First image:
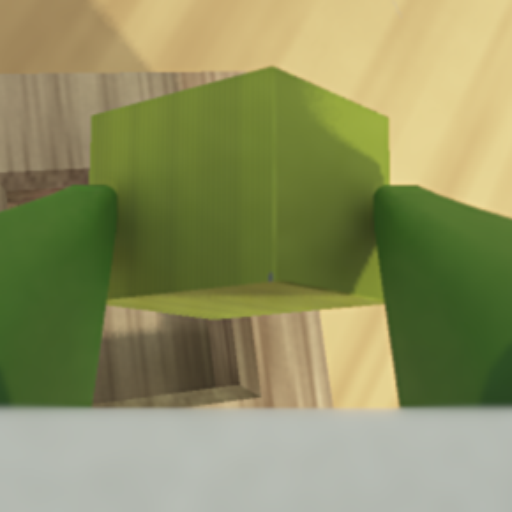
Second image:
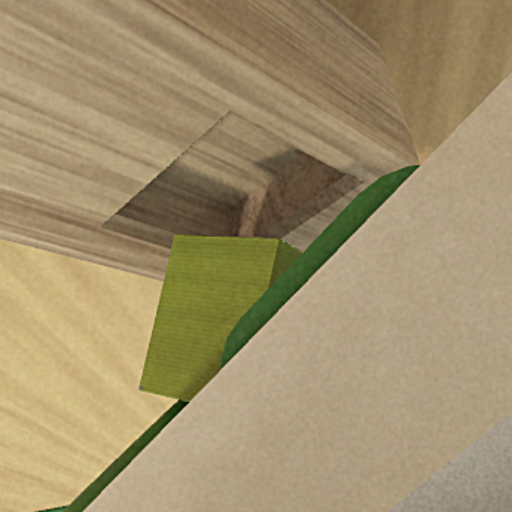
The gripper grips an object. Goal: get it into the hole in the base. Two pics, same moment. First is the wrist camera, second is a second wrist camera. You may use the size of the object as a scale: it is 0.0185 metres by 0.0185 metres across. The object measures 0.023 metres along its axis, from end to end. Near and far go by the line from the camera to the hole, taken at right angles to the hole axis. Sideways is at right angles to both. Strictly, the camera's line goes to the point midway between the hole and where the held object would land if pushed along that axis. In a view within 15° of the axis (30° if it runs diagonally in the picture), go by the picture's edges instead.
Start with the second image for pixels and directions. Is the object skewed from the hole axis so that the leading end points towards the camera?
Yes
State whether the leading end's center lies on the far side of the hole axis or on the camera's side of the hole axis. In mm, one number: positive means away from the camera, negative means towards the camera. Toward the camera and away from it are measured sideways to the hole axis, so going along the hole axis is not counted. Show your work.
The second image: leading end at [263, 256], hole at [234, 203]
The first image: leading end at [154, 222], hole at [129, 288]
Let g be the gap along the axis, d the offset away from the second image's camera, and s the offset to the right in the second image
s ≈ 2.3 mm
In the second image it looks 8.1 mm out along the axis: 0.84 g + 0.55 d - 0.01 s = 8.1
In the first image it looks 5.3 mm out along the axis: 0.29 g + 0.82 d - 0.49 s = 5.3
Solving: g = 5.9 mm, d = 5.7 mm
So: 5.7
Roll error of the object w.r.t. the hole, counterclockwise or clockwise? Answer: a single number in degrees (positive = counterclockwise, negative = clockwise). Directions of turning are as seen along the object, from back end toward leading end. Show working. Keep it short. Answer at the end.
Across its leading end, its midline runs from [215, 253] to [316, 259]
Matched to the hole, that would run from [220, 256] to [311, 256]
So it's rolled about 8° clockwise
So: -8
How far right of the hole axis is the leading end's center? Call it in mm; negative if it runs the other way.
2.3
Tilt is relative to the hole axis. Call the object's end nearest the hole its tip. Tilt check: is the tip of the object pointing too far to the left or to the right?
right
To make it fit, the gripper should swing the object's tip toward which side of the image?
Left
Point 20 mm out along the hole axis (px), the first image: [188, 258]
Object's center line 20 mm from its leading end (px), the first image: [311, 195]
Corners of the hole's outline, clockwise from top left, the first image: [8, 187], [218, 176], [245, 384], [31, 412]
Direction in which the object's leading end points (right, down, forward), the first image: [-0.78, 0.11, 0.62]
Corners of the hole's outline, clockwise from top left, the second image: [116, 223], [231, 123], [348, 184], [236, 262]
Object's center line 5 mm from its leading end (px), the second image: [255, 289]
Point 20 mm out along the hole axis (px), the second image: [263, 332]
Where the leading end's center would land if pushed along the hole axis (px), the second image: [254, 221]
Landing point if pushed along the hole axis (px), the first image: [138, 233]
